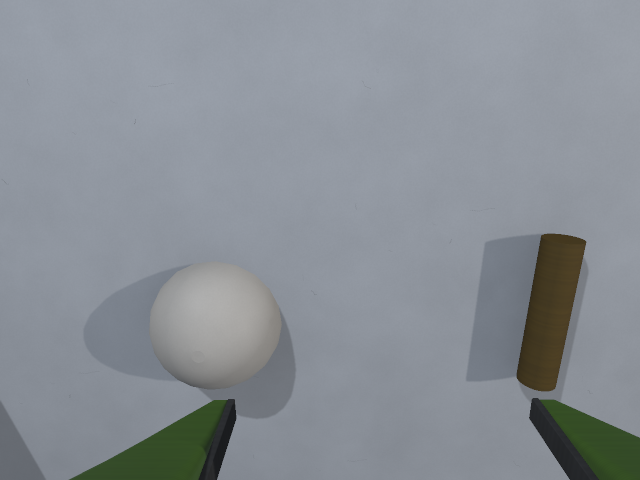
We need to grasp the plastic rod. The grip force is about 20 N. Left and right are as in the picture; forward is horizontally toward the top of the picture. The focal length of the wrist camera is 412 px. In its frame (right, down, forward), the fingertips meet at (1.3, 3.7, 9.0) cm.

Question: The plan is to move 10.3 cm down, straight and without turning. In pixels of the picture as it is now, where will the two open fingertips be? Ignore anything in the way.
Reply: (285, 258) and (425, 256)

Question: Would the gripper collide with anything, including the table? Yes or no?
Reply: No

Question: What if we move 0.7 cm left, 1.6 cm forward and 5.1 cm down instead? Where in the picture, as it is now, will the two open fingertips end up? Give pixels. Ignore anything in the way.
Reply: (246, 261) and (442, 259)
